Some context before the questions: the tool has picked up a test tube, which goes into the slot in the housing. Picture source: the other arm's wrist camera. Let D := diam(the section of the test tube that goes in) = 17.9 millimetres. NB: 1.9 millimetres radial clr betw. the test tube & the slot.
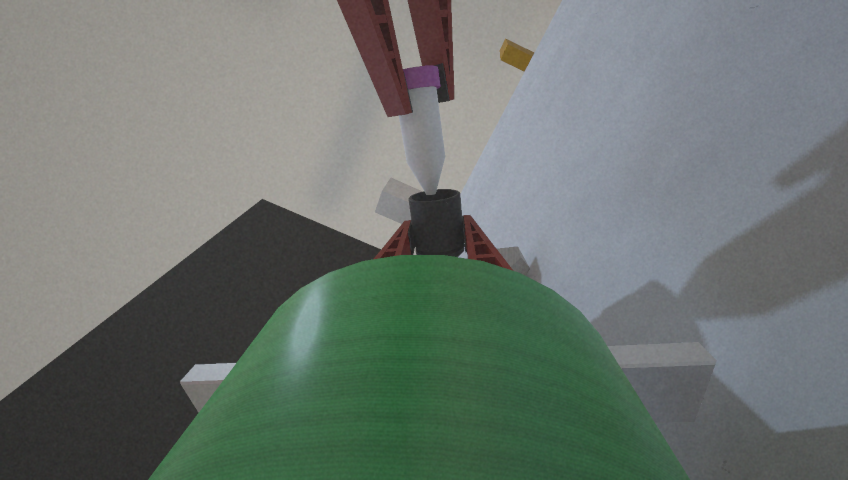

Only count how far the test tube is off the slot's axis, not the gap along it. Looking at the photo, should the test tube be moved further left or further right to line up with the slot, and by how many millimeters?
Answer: Further right, 1.3 mm

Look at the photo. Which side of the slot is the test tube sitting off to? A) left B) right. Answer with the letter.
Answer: A

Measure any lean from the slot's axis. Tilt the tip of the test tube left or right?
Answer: Left
